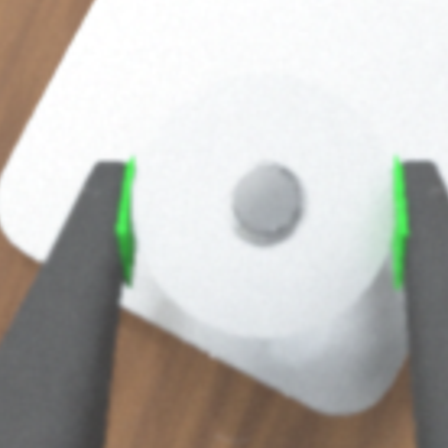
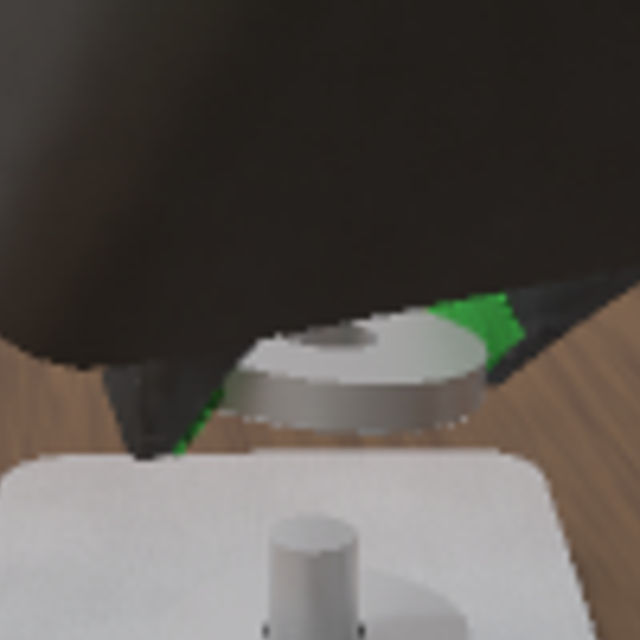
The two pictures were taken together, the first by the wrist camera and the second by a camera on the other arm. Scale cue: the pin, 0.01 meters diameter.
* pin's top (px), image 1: (264, 198)
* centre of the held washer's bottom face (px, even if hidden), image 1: (261, 205)
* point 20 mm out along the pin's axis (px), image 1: (261, 193)
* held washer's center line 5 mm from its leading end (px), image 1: (265, 204)
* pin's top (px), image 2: (312, 533)
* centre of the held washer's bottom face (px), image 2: (318, 380)
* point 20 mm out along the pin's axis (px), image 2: (311, 367)
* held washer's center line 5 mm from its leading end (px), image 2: (323, 336)
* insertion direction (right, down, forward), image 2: [0.04, 0.94, 0.33]
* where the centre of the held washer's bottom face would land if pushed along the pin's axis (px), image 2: (319, 538)
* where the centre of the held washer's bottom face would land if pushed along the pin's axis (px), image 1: (264, 208)

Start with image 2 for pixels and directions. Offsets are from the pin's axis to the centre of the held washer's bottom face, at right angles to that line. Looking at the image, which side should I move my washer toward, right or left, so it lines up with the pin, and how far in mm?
Left, 0.8 mm

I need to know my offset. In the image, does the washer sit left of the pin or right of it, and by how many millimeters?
Right of it, 0.8 mm

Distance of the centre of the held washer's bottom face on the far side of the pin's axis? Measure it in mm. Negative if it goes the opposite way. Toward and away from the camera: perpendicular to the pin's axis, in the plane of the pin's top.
-1.4

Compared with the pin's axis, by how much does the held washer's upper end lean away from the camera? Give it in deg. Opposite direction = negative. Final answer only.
4

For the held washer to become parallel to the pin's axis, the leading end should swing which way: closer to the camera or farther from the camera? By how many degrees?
farther, 4 degrees

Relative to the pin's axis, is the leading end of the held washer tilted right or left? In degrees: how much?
left, 6 degrees

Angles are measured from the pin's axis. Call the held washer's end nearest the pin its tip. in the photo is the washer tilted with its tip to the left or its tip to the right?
left

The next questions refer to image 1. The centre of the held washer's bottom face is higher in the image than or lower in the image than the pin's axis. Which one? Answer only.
lower

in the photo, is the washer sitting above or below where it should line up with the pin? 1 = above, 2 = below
2

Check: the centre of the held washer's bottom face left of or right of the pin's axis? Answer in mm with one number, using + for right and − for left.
0.0
